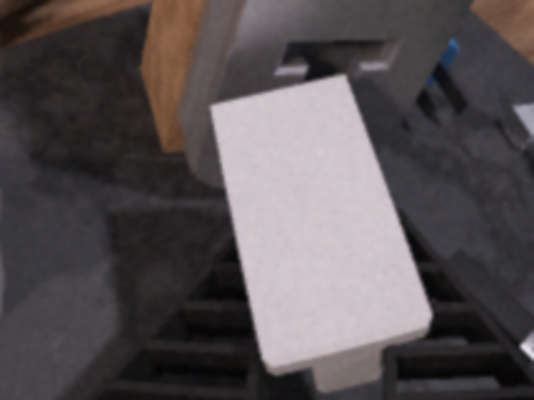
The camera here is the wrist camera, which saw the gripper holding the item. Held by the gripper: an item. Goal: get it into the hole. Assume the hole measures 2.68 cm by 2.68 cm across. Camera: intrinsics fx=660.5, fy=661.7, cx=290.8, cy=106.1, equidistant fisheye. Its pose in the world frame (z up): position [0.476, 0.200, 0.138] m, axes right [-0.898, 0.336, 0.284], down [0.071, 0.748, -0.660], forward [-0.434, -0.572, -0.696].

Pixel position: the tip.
(283, 127)

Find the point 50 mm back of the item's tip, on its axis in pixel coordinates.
(347, 355)

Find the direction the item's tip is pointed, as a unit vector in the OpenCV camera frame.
[-0.22, -0.75, 0.62]

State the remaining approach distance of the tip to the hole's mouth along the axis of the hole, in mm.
8.5 mm

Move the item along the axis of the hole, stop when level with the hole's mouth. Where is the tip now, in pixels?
(270, 96)

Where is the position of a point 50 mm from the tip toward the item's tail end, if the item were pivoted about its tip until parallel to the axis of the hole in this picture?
(379, 348)

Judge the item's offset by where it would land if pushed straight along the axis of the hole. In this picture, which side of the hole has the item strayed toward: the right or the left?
It has strayed toward the left.

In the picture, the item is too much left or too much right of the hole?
Too much left

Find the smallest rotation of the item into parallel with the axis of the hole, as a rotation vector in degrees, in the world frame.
[0, 0, 7]

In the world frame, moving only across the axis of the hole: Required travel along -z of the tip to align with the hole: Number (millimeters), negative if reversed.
-1.7

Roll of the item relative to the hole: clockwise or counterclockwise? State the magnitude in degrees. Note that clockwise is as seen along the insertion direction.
Counterclockwise, 22.1°

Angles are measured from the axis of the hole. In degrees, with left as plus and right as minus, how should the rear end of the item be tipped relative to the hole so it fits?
-6.0°

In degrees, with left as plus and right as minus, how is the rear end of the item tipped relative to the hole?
+6.0°

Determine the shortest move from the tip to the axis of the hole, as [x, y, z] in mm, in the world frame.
[-13.3, 0.0, 1.7]

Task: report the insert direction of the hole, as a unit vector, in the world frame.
[0.00, -1.00, 0.00]

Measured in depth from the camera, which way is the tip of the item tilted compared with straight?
Away from the camera

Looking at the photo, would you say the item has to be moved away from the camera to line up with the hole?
Yes
